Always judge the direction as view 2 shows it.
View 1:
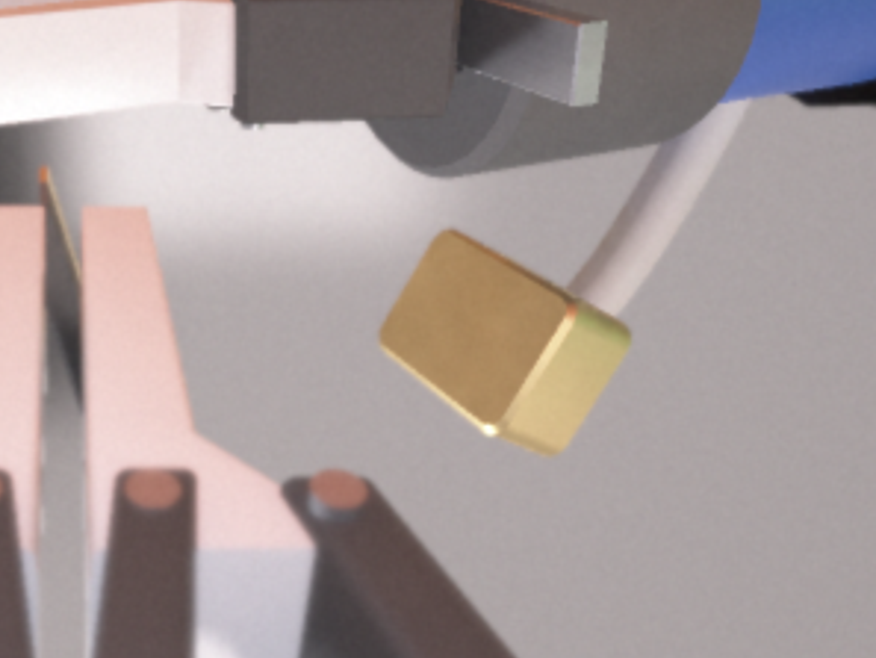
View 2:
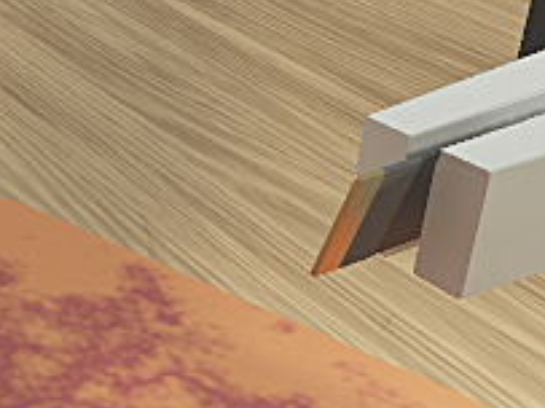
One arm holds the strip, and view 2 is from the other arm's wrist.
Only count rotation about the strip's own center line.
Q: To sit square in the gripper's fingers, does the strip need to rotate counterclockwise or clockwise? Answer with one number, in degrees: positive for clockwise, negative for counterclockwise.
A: -15
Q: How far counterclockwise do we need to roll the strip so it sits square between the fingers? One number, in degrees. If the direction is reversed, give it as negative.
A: +15
